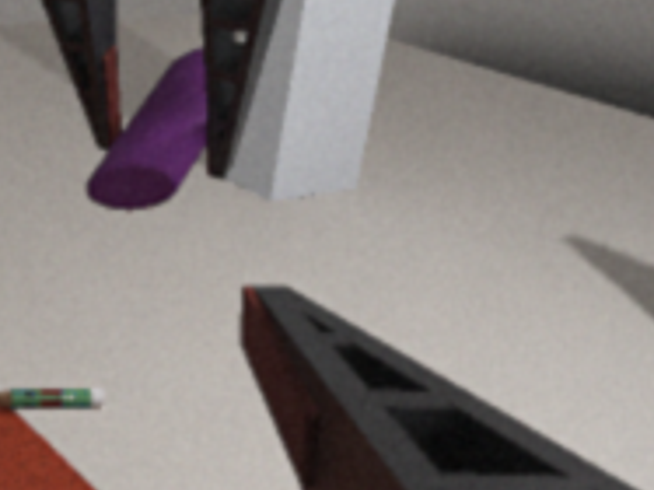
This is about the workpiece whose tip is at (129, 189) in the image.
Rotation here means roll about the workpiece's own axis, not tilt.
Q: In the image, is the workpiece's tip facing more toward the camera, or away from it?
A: toward
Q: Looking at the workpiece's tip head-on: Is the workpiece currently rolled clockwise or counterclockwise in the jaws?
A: counterclockwise
